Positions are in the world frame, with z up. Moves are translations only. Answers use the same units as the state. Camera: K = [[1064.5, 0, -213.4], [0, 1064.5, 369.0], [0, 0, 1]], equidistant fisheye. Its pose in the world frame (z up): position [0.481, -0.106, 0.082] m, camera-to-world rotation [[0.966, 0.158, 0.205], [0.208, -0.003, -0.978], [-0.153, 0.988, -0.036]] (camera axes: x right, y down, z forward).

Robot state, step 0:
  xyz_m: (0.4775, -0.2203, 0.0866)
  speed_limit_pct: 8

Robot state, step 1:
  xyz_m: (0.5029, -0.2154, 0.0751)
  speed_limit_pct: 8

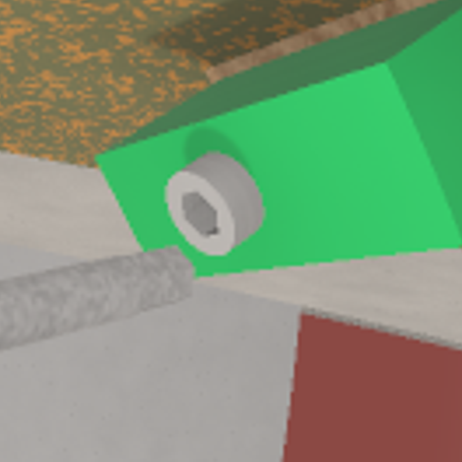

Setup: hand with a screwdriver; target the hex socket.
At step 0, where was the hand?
(0.4775, -0.2203, 0.0866)
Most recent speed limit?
8%
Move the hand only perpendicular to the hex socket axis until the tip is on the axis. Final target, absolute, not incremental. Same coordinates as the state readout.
(0.5020, -0.2369, 0.0753)
